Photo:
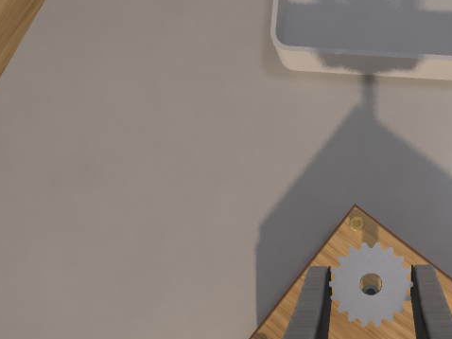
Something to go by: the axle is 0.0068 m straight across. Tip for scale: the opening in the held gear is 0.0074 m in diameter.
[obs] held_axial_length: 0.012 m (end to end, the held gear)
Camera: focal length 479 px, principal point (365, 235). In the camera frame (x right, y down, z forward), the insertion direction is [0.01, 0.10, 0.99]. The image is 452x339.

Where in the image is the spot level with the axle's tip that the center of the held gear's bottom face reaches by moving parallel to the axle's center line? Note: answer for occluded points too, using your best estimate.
(370, 284)

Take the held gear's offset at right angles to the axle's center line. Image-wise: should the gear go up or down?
Down

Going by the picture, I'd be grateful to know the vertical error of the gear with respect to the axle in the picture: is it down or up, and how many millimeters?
Up, 3.5 mm

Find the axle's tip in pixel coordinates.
(370, 293)

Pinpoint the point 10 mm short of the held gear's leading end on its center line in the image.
(370, 284)

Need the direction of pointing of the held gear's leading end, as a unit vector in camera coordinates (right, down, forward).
[0.01, 0.10, 0.99]

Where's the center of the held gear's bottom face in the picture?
(370, 284)

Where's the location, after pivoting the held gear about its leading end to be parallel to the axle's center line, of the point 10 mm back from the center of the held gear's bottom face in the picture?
(370, 284)

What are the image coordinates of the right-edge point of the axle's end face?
(375, 293)
